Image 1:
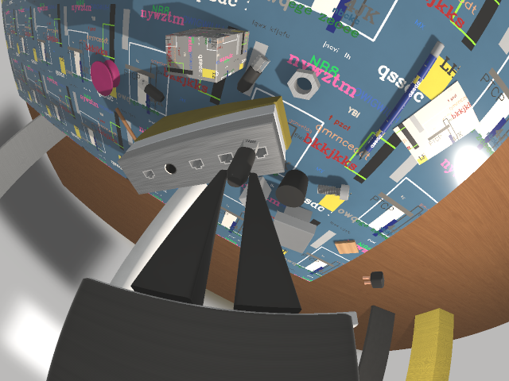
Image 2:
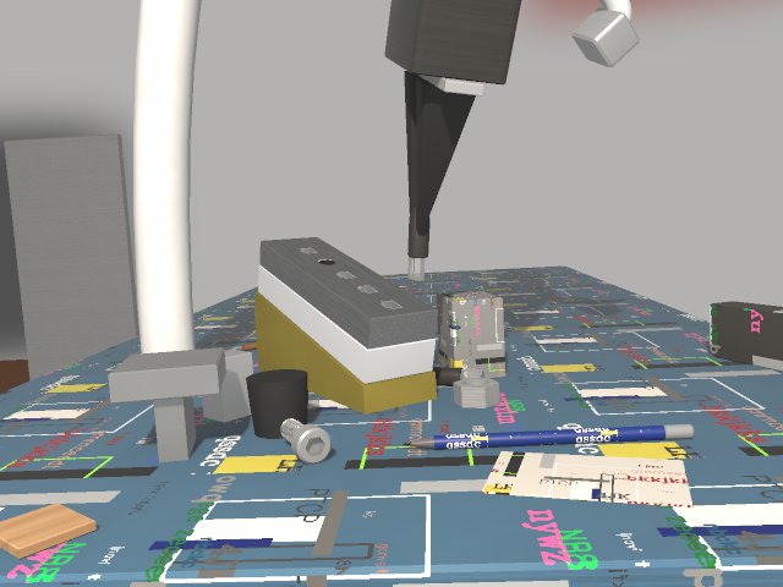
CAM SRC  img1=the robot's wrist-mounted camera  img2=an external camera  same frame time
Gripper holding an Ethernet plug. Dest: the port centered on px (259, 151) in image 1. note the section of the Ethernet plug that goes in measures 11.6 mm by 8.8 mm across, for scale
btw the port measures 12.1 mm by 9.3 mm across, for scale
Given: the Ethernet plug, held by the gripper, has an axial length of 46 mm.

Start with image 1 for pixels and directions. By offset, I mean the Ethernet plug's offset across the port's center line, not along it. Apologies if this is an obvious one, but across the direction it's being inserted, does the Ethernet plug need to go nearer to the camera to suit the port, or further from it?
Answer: further
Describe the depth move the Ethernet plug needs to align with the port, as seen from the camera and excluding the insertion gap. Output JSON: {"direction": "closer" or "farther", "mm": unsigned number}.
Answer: {"direction": "farther", "mm": 15.6}
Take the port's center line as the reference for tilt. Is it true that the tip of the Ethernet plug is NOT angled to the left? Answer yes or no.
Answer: yes
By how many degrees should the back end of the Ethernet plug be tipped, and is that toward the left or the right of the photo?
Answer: 5°, toward the right.
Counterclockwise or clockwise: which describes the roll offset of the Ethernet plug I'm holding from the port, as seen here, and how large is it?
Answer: Clockwise, 21°.
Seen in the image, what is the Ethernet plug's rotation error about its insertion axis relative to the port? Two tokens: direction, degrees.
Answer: clockwise 21
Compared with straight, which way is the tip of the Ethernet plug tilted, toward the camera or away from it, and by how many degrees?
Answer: Toward the camera, 3°
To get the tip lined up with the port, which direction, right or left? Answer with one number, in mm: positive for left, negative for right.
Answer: -8.0
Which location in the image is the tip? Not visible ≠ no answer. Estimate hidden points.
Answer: (251, 143)
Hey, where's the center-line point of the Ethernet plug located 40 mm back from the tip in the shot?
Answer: (236, 176)
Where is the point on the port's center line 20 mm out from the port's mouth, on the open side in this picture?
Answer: (256, 164)
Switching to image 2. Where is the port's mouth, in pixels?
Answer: (392, 304)
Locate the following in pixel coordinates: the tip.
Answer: (416, 278)
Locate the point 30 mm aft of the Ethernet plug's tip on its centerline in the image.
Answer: (418, 233)
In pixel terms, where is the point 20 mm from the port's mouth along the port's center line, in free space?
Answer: (394, 275)
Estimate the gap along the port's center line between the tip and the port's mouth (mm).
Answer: 16.1 mm
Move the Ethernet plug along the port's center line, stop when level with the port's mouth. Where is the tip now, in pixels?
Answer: (414, 301)
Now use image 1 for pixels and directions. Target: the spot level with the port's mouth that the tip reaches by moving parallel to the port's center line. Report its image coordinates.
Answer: (253, 134)
